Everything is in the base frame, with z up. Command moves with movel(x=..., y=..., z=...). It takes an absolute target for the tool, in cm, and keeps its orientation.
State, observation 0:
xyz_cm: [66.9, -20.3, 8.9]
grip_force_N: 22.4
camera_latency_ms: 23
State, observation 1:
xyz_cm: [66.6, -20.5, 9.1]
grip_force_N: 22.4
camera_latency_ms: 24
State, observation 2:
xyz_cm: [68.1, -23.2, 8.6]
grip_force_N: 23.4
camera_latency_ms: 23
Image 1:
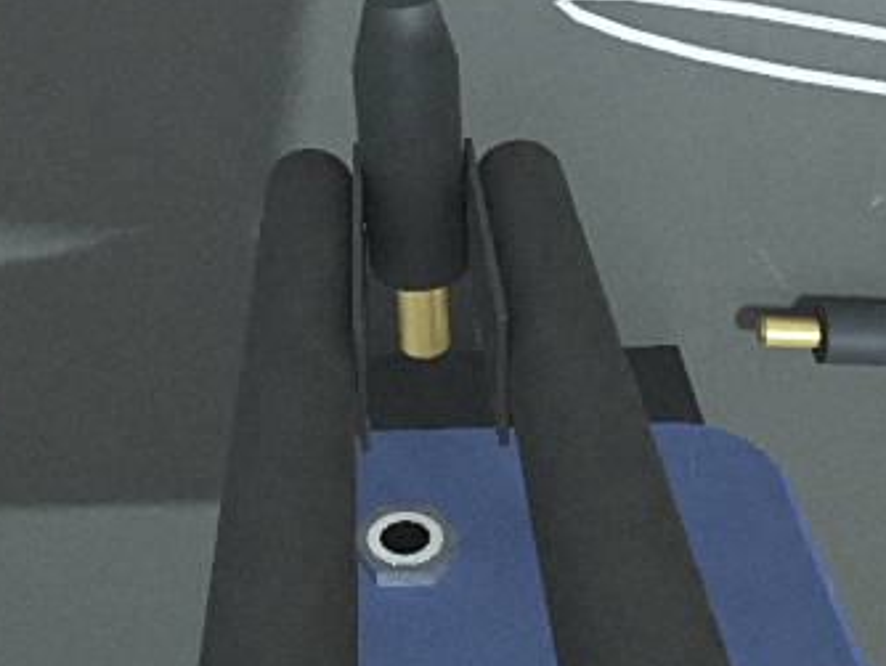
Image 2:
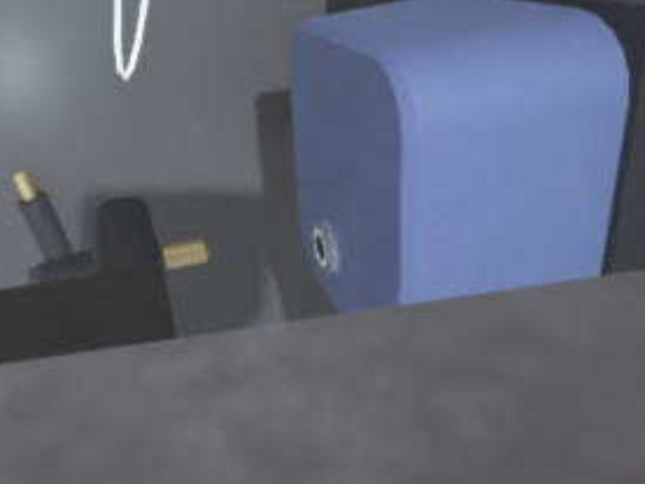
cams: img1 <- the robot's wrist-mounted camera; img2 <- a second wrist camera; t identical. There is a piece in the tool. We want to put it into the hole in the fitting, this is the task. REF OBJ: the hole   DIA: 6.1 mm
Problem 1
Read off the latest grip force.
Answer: 23.4 N
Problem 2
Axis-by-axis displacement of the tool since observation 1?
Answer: [1.5, -2.7, -0.5]
